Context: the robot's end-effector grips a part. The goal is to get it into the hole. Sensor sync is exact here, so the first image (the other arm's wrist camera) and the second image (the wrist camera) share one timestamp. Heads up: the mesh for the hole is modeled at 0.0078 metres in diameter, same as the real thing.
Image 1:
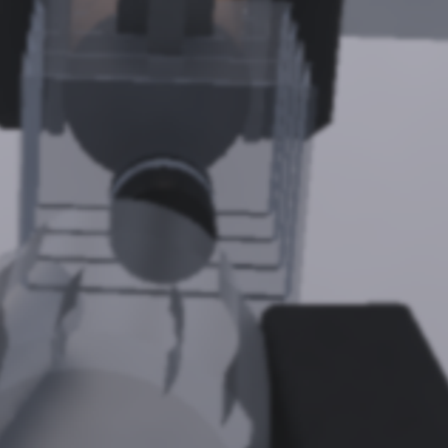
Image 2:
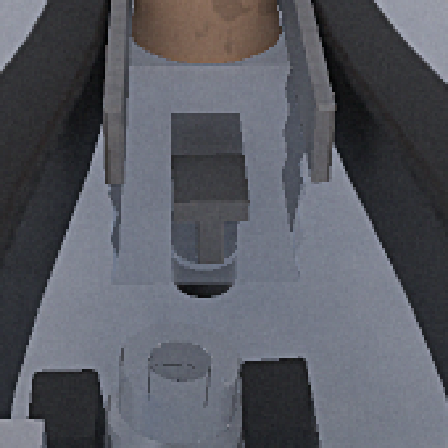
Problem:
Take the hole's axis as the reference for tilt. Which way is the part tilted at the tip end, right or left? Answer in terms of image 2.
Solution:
Right
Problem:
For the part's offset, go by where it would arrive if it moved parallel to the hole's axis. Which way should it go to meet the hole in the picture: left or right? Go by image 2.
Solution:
Left
